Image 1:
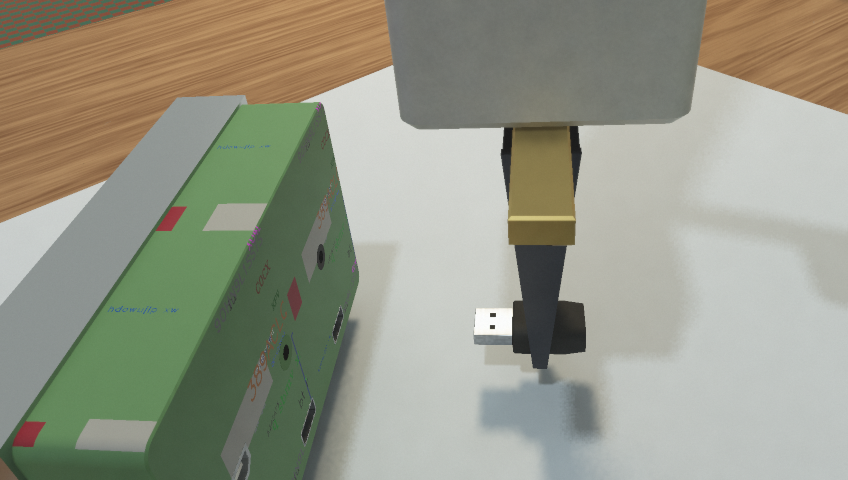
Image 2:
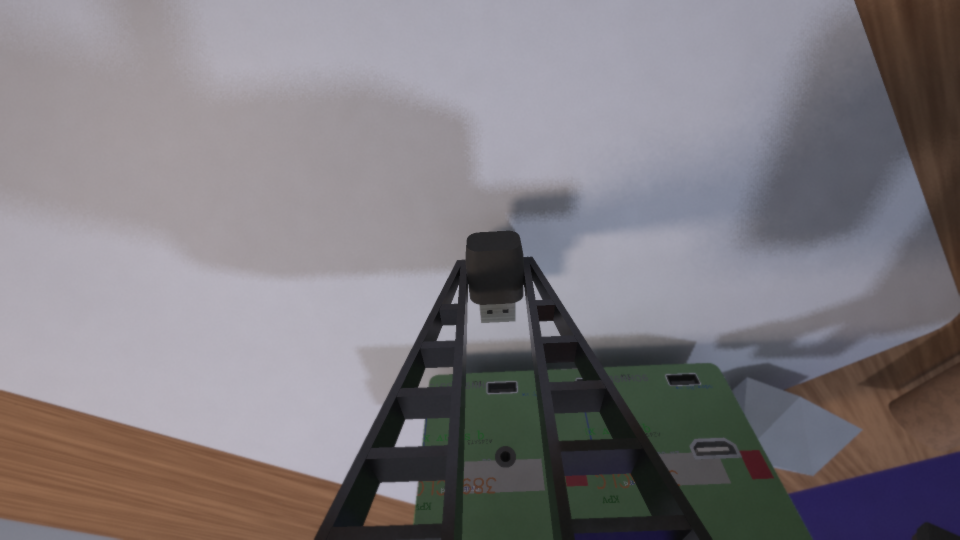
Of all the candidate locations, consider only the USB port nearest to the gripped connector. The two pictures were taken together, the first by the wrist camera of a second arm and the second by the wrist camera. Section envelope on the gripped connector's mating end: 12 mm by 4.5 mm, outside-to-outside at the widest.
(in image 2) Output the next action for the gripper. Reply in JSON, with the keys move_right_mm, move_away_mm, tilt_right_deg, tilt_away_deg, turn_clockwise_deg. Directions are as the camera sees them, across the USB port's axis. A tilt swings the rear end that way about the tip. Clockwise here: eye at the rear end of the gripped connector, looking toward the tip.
{"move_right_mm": 0.1, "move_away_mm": 0.1, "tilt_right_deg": 0, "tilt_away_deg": 0, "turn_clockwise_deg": 0}
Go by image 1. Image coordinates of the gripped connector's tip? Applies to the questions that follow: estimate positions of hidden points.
[474, 326]
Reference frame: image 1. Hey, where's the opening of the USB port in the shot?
[337, 324]
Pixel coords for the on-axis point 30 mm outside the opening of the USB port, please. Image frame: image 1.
[429, 325]
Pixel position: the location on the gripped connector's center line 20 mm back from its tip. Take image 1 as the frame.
[538, 326]
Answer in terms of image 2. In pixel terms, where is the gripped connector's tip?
[498, 317]
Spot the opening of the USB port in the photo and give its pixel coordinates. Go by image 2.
[502, 387]
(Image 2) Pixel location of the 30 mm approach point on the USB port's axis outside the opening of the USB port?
[499, 343]
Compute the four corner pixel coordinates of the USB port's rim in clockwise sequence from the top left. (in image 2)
[487, 383], [516, 381], [517, 392], [487, 393]
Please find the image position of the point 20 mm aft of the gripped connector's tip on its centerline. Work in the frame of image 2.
[495, 275]
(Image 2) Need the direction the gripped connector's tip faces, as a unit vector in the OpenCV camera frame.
[0.06, 0.75, 0.66]
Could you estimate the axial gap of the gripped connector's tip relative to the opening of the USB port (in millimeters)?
44.6
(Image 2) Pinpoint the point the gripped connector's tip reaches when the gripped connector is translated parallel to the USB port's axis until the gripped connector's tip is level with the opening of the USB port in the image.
[501, 387]
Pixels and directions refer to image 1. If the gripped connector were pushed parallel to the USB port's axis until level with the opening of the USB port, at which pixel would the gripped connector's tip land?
[337, 324]
